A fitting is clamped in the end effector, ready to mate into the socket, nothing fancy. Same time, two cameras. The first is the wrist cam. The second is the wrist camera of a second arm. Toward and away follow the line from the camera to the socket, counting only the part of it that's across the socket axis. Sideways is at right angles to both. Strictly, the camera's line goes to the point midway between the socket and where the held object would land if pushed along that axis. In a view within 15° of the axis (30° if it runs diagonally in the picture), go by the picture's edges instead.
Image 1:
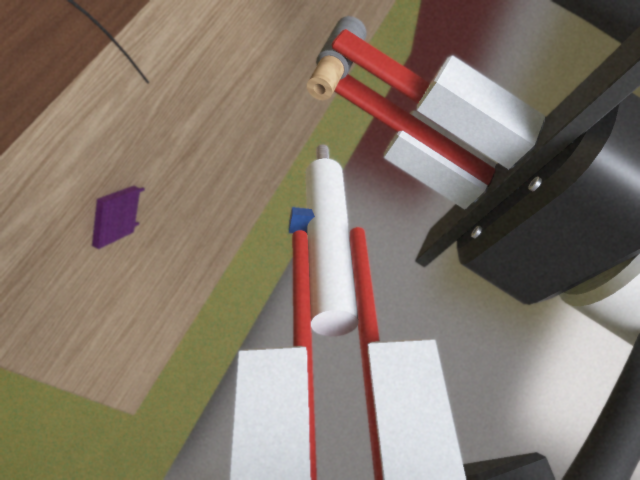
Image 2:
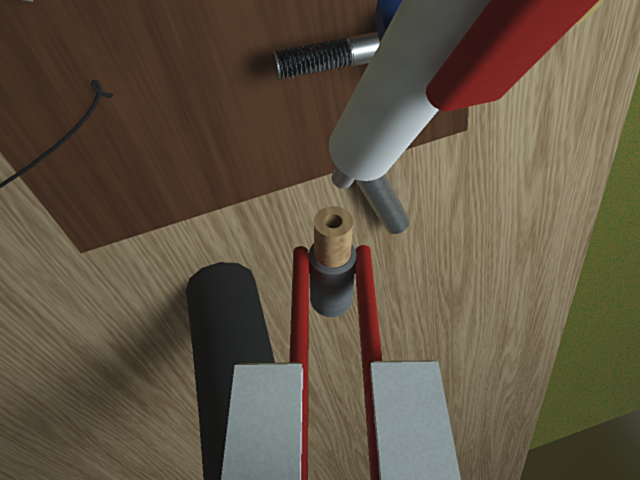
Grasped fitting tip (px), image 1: (322, 149)
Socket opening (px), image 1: (319, 89)
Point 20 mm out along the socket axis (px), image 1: (299, 126)
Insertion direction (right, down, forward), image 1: [0.33, -0.77, 0.54]
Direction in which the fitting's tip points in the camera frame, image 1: [-0.04, -0.74, 0.67]
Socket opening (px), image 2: (333, 221)
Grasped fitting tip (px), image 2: (341, 179)
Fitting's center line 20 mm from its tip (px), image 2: (377, 125)
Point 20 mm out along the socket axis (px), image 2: (335, 160)
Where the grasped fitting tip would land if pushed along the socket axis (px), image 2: (338, 255)
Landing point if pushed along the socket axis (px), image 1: (345, 100)

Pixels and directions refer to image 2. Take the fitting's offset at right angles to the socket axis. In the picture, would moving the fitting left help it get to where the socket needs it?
Yes

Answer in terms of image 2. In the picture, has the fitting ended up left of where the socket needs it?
No

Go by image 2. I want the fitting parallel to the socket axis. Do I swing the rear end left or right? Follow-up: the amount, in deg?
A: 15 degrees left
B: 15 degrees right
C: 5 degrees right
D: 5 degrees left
A

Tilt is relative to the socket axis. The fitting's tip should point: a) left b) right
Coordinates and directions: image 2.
b

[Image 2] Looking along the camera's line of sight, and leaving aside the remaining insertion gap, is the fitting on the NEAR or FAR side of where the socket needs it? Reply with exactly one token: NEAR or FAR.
NEAR

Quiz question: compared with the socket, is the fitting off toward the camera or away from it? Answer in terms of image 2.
Toward it

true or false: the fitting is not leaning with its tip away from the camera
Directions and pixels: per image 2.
false

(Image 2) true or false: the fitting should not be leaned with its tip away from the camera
true

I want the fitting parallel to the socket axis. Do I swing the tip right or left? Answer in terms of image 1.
Right

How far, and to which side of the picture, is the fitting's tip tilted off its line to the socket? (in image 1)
18° to the left
